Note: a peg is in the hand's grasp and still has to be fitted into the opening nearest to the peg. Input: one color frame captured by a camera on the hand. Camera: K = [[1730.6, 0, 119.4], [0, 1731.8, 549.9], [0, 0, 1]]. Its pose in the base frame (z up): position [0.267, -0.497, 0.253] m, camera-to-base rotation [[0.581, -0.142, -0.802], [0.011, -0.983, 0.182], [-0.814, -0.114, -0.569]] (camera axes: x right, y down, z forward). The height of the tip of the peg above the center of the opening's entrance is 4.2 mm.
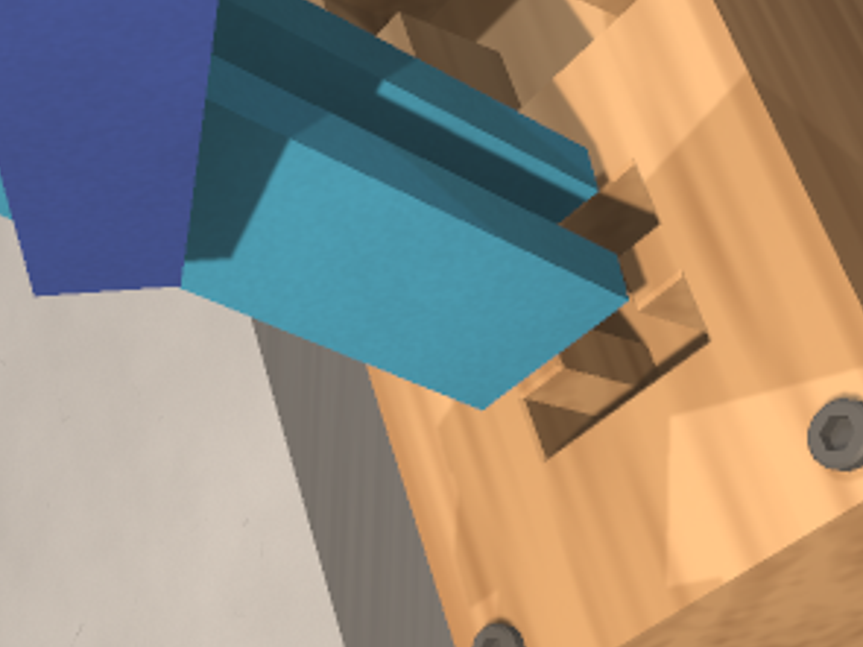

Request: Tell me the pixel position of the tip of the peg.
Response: (534, 280)

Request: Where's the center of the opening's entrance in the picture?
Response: (586, 313)

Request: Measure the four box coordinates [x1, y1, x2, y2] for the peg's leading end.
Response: [455, 161, 624, 399]

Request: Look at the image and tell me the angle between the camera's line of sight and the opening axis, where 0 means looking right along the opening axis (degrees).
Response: 42 deg

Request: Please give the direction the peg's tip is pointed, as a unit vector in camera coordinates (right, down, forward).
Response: [0.83, 0.25, 0.50]

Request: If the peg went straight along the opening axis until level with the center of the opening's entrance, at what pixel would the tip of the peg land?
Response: (563, 289)

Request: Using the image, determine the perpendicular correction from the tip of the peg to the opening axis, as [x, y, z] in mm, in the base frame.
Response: [2.7, -3.1, 0.0]

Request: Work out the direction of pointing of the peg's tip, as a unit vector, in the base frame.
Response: [0.05, -0.15, -0.99]

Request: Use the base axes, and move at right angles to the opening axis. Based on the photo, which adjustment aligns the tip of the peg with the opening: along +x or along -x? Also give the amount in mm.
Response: +x, 3 mm

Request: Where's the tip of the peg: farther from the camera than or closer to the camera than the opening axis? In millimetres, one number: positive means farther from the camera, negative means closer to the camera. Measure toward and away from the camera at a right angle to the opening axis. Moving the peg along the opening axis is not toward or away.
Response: 4

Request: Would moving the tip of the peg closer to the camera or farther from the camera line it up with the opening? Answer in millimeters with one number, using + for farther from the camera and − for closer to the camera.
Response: -4

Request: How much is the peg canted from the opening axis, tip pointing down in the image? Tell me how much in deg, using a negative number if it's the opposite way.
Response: 6

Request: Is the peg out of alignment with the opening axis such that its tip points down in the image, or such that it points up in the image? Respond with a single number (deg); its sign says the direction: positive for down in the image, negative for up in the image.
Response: 6

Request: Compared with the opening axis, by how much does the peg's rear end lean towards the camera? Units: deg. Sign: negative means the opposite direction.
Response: -6

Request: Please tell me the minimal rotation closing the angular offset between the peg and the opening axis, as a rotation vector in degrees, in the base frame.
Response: [9, 3, 0]

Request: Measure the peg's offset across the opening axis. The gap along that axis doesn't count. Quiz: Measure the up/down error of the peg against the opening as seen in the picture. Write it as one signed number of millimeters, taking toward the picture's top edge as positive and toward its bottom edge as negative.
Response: +2 mm
